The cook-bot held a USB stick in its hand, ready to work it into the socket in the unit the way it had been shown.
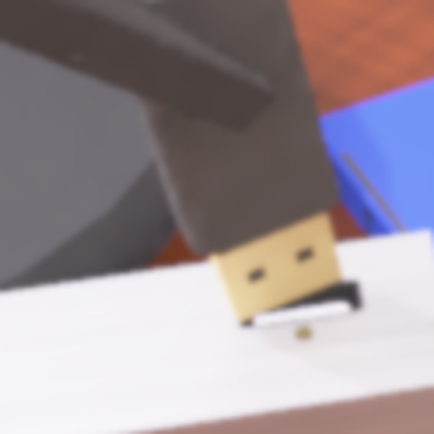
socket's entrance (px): (299, 303)
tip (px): (284, 287)
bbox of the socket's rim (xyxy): [238, 279, 361, 327]
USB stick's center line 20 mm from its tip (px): (242, 153)
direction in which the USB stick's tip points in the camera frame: [0.09, 0.65, 0.76]
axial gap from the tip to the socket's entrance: 0.003 m
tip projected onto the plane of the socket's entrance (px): (287, 306)
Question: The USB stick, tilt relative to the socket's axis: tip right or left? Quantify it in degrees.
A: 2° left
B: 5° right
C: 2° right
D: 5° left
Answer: B
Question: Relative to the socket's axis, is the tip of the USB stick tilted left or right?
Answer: right
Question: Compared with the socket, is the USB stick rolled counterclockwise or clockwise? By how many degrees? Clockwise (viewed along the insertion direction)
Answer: 15° counterclockwise
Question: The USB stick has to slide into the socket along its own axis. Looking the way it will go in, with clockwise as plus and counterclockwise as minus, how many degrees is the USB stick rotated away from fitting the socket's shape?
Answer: -15°
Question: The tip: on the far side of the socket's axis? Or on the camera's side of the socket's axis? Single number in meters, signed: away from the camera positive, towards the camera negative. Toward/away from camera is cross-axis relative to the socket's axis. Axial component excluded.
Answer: 0.000
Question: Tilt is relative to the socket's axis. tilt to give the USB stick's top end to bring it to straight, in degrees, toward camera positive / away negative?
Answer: -8°
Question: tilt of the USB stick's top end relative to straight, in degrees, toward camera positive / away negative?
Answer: +8°
